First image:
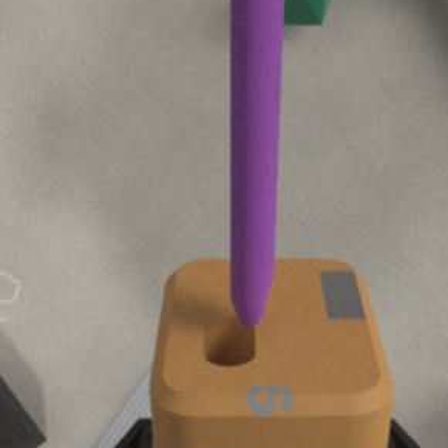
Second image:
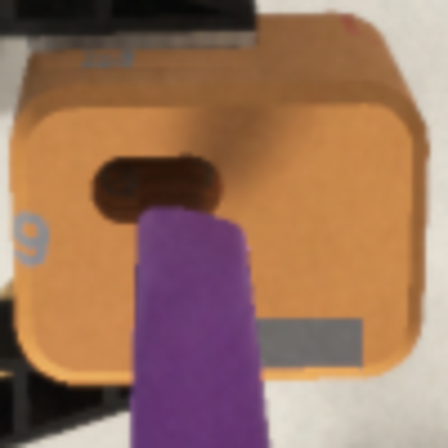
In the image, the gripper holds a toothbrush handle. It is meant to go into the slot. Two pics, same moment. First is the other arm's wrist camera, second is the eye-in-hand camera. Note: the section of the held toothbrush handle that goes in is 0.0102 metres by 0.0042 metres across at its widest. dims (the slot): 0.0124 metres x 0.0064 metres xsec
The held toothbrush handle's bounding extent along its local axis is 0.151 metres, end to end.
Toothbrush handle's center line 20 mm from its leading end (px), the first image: (255,151)
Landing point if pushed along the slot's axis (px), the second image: (190,219)
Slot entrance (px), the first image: (229,340)
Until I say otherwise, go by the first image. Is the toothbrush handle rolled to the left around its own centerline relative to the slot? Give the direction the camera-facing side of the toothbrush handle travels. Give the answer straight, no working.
Yes
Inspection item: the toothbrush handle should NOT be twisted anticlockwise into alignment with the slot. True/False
False
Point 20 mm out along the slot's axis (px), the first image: (227,178)
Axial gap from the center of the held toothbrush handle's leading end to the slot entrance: 2 mm
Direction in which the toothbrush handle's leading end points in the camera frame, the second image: [-0.01, -0.45, 0.89]
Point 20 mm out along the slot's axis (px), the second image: (158,246)
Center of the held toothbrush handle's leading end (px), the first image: (252,314)
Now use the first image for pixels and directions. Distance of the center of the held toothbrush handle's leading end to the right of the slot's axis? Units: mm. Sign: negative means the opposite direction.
3
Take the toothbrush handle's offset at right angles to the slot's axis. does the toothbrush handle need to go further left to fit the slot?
yes
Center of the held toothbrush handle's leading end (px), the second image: (191,224)
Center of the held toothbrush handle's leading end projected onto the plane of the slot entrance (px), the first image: (252,327)
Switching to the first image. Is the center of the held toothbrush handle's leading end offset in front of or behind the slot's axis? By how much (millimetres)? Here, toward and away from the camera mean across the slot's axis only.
3 mm behind
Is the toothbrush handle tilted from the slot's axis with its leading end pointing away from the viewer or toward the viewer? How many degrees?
0 deg
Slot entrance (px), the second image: (157,190)
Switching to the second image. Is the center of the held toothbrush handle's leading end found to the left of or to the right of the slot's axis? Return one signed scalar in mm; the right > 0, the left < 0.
3
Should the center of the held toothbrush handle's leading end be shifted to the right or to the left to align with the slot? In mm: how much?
3 mm left
